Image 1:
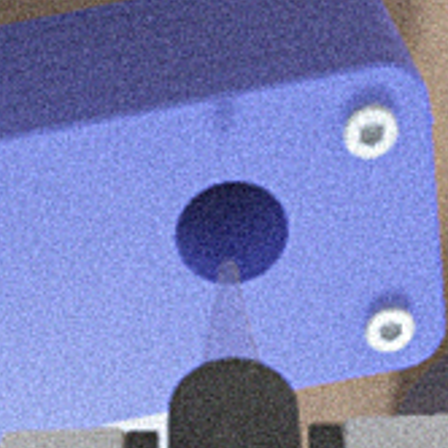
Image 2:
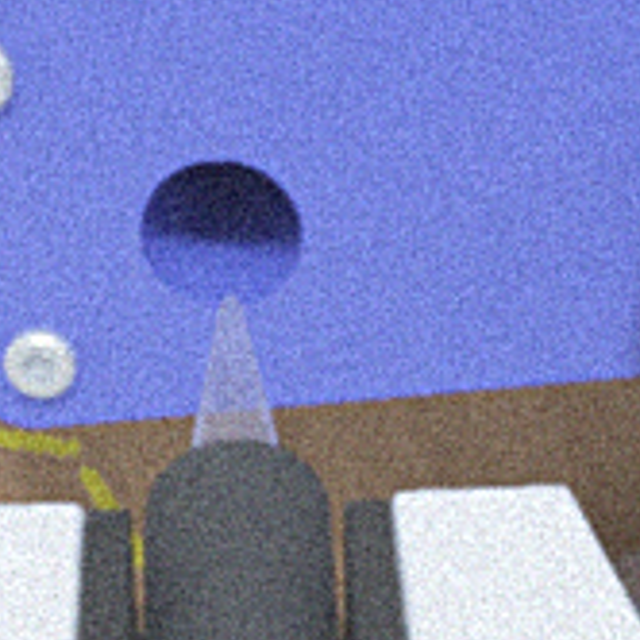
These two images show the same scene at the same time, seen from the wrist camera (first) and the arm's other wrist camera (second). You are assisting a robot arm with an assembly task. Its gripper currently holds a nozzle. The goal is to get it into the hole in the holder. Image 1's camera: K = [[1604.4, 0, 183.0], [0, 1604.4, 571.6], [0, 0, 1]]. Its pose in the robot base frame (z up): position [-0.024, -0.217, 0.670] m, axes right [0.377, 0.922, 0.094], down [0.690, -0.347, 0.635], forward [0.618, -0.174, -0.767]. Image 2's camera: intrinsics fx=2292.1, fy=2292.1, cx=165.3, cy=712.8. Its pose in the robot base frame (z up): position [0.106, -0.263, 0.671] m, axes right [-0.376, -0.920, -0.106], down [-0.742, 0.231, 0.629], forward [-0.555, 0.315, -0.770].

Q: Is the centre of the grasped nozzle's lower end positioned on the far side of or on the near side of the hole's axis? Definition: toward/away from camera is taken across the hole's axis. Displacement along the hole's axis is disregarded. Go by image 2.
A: Far side

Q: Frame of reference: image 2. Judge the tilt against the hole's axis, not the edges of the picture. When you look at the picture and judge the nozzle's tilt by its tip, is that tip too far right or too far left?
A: The tip is too far left.
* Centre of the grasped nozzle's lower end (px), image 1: (228, 265)
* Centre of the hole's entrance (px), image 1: (232, 233)
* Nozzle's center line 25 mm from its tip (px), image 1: (233, 429)
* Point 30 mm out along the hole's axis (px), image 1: (278, 421)
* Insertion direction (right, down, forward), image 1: [-0.09, -0.63, 0.77]
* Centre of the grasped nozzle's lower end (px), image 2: (230, 304)
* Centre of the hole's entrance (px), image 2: (221, 235)
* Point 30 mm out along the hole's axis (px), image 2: (172, 500)
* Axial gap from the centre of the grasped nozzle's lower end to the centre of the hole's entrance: 7 mm
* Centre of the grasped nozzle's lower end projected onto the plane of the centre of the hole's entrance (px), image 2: (239, 248)
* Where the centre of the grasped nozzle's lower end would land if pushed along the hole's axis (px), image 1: (218, 226)
